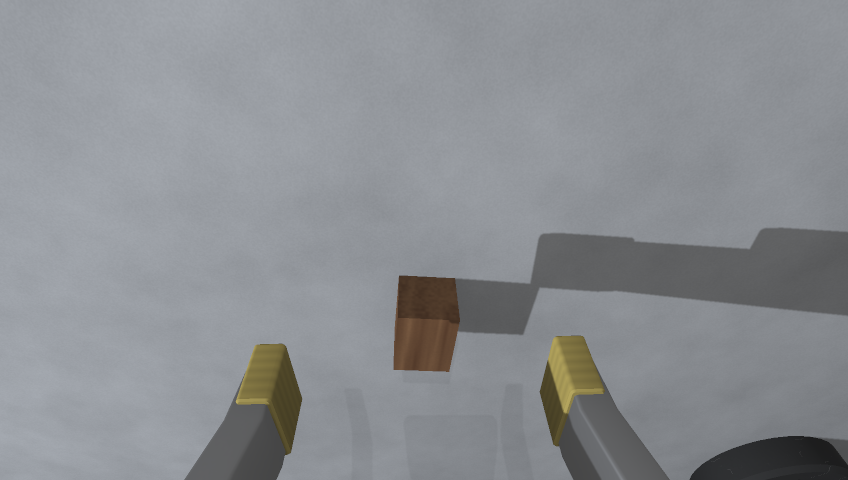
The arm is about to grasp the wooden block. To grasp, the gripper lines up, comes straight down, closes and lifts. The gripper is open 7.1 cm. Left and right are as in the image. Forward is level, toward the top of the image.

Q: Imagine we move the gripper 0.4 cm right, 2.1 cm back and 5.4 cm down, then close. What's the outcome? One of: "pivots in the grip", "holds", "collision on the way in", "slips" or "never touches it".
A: holds

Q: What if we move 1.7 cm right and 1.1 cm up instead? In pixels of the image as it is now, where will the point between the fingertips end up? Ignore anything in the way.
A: (485, 402)

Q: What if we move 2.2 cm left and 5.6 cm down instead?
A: (359, 246)
